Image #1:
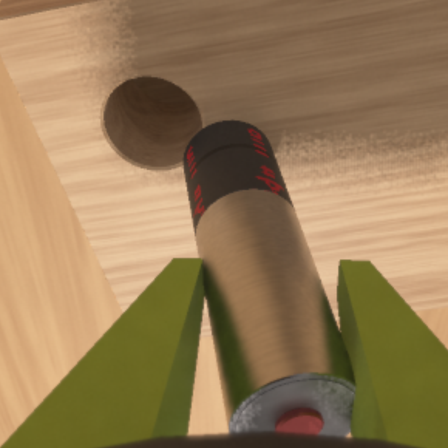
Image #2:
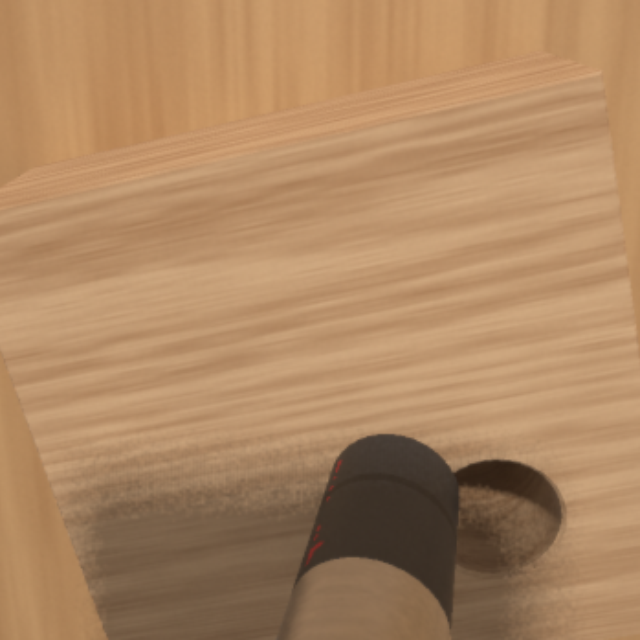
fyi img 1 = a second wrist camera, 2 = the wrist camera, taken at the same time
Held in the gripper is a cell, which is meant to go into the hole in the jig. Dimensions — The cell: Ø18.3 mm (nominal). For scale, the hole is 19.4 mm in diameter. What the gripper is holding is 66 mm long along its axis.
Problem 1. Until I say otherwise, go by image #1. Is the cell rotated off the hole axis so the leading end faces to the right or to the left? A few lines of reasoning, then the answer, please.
Leading end at (228, 161)
50 mm back along its center line: (276, 338)
If it were straight, that would be at (210, 342)
The difference has a component of 63.0 px to the right
At about 6.78 px/mm, that's 63.0 / 6.78 = 9.3 mm
Its back end leans asin(9.3 / 50) = 11° that way, so its leading end points to the left
=> Left

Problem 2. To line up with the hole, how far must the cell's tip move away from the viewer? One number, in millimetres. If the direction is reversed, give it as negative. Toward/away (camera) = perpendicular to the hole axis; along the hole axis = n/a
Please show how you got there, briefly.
Image #1: leading end at (228, 161), hole at (152, 125)
Image #2: leading end at (394, 489), hole at (495, 520)
Let g be the gap along the axis, d the offset away from image #1's camera, and s the offset to the right in image #1
s ≈ 15.8 mm
In image #1 it looks 1.9 mm out along the axis: 0.5 g + 0.86 d - 0.1 s = 1.9
In image #2 it looks -6.8 mm out along the axis: 0.64 g - 0.68 d - 0.37 s = -6.8
Solving: g = 1.7 mm, d = 3.0 mm
=> -3.0
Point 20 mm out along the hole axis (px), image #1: (137, 182)
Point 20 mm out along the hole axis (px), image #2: (528, 633)
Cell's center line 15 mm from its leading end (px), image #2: (379, 566)
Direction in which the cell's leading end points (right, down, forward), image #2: [0.23, -0.27, 0.93]
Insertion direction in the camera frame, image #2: [0.04, -0.27, 0.96]
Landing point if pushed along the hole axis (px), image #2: (393, 481)
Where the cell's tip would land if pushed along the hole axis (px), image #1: (228, 156)
